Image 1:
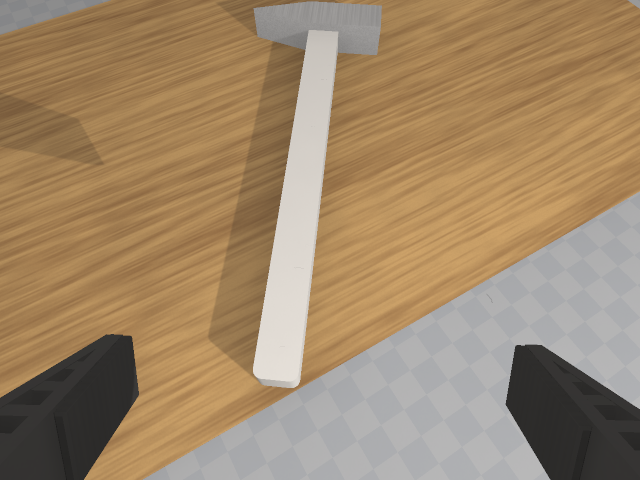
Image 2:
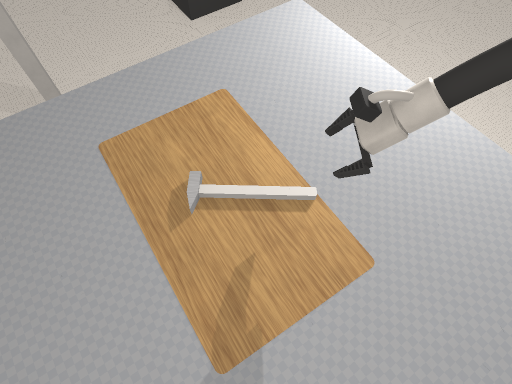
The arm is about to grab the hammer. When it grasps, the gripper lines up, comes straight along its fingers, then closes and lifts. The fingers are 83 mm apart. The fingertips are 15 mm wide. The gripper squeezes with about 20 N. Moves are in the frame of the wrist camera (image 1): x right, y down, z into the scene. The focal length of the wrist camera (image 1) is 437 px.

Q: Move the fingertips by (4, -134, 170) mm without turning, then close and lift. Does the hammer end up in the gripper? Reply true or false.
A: true

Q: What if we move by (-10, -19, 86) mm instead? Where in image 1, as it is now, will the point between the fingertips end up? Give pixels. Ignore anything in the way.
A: (296, 264)
